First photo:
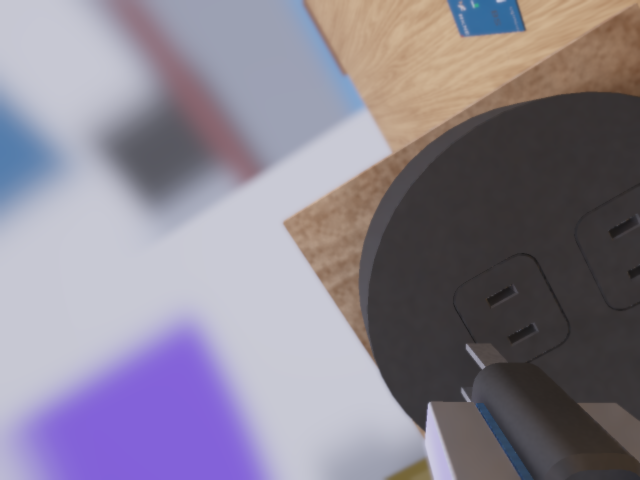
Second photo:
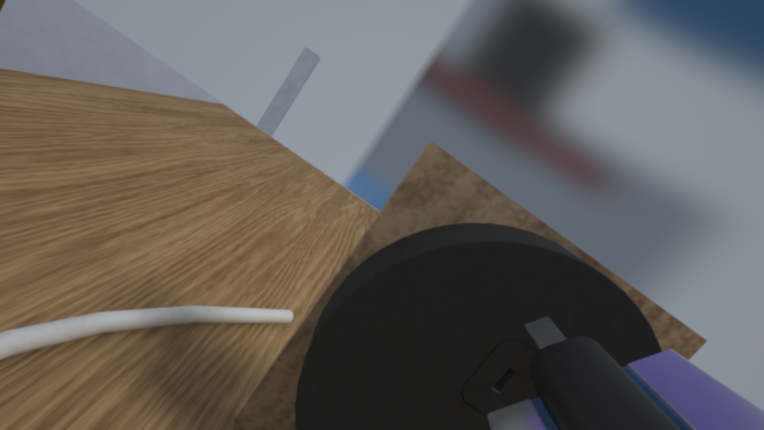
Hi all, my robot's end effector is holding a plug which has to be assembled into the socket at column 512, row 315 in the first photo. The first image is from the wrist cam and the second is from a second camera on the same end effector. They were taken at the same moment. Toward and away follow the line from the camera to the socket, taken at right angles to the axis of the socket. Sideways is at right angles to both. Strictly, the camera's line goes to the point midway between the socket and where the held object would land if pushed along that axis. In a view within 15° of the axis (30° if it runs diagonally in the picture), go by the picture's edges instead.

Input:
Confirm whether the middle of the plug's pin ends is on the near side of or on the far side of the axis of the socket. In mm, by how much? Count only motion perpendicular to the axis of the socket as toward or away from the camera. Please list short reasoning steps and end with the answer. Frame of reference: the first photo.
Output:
The first photo: tip at [475, 367], socket at [512, 315]
The second photo: tip at [543, 342], socket at [522, 392]
Let g be the gap along the axis, d the offset away from the first photo's camera, and s the offset to the right in the first photo
s ≈ -16.3 mm
In the first photo it looks 2.5 mm out along the axis: 0.57 g + 0.82 d + 0.1 s = 2.5
In the second photo it looks -8.3 mm out along the axis: 0.64 g - 0.61 d + 0.47 s = -8.3
Solving: g = 2.3 mm, d = 3.4 mm
=> Far side, 3.4 mm
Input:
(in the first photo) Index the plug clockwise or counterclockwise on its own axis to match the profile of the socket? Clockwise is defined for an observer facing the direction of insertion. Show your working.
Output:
Across its tip, its midline runs from [463, 367] to [486, 367]
Matched to the socket, that would run from [464, 373] to [485, 361]
So it's rolled about 33° clockwise
=> Counterclockwise
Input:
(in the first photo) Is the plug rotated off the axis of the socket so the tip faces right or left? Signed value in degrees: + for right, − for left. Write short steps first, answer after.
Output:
Tip at [475, 367]
30 mm back along its center line: [538, 450]
If it were straight, that would be at [536, 451]
The difference has a component of 2.5 px right
At about 5.25 px/mm, that's 2.5 / 5.25 = 0.5 mm
Its back end leans asin(0.5 / 30) = 1° that way, so its tip points left
=> -1
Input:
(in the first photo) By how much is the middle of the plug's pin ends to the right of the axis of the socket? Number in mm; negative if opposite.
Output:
-16.3
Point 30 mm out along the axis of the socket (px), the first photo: [588, 381]
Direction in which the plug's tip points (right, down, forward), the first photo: [-0.03, -0.22, 0.98]
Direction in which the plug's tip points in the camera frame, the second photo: [0.01, -0.23, 0.97]
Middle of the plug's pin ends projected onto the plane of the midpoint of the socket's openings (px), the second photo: [540, 338]
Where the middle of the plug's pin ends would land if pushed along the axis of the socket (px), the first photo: [471, 362]
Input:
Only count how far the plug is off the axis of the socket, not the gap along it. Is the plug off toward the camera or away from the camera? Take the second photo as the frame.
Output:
toward the camera
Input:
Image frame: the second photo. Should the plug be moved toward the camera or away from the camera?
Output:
away from the camera
